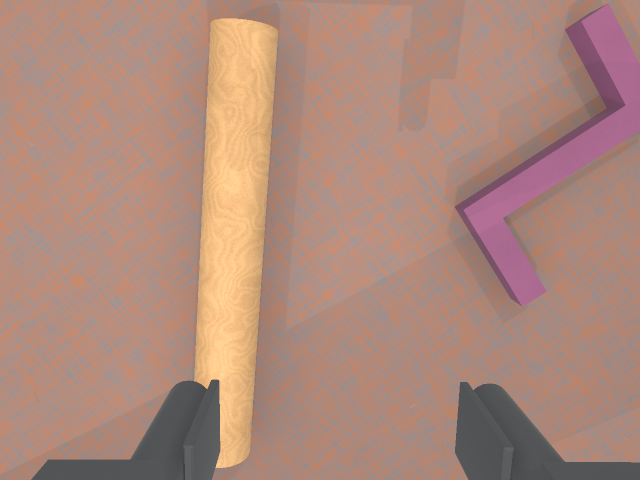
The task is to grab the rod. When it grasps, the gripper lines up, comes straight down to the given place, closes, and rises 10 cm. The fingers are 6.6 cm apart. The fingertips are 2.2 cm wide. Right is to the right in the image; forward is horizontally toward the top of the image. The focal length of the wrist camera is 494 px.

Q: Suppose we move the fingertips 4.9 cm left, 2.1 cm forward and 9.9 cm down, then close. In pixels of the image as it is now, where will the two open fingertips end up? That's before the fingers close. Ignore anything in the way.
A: (149, 264) and (292, 266)

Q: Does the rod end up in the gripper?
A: No
